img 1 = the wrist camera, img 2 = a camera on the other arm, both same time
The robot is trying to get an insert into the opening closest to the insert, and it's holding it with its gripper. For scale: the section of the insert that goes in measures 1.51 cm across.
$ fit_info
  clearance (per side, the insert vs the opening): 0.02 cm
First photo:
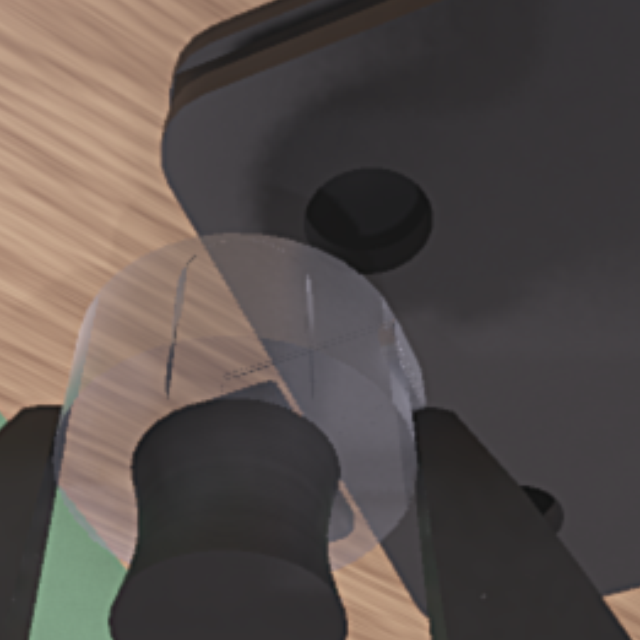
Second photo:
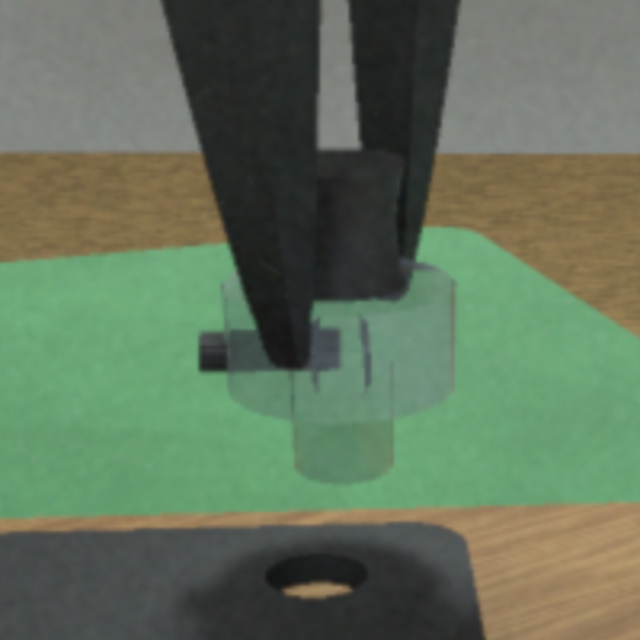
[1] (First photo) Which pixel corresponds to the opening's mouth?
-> (368, 222)
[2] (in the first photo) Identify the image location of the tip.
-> (244, 291)
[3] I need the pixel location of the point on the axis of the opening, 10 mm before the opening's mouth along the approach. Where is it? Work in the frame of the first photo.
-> (373, 273)
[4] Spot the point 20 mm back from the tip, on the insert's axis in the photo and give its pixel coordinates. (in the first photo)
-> (238, 416)
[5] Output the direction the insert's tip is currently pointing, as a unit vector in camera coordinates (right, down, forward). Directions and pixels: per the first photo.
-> [0.01, -0.60, 0.80]
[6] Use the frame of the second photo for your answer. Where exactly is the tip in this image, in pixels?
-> (344, 467)
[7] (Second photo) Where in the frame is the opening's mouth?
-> (316, 574)
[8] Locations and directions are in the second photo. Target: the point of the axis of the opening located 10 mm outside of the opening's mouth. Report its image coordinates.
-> (314, 511)
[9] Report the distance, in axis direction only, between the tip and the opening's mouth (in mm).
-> 12
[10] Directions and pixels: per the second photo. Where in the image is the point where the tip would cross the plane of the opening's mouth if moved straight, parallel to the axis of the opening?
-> (346, 537)
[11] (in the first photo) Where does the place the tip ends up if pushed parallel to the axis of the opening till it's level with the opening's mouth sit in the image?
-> (247, 231)
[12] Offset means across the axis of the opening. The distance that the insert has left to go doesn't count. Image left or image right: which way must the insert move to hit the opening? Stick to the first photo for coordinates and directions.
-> Image right
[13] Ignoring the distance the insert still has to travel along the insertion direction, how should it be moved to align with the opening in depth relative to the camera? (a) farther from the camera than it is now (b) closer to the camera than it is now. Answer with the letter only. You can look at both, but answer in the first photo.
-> b
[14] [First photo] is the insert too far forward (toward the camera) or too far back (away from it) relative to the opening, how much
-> too far back, 1 mm
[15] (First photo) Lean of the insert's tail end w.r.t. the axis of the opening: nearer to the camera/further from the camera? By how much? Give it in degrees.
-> 0°
